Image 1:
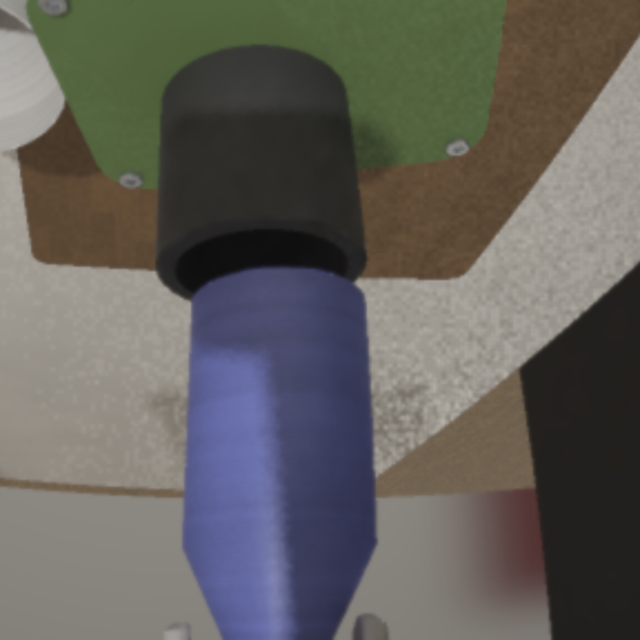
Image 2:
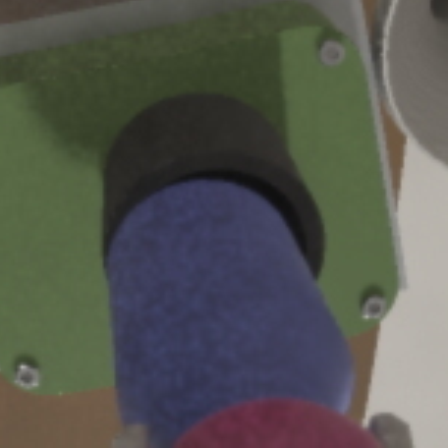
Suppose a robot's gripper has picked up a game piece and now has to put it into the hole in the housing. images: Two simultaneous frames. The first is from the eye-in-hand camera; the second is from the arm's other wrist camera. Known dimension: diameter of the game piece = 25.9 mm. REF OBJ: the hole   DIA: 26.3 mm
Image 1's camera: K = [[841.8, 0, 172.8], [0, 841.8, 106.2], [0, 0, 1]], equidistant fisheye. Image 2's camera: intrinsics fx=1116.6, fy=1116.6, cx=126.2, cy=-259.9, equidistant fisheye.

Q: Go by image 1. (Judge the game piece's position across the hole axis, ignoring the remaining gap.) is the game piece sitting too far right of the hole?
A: yes
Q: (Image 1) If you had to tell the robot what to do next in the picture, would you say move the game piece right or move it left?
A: I'd say move it left.
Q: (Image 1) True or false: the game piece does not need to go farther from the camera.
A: True
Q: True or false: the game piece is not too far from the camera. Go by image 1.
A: False
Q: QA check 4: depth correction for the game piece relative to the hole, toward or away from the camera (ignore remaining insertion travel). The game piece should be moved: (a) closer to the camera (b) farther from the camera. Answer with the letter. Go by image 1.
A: a
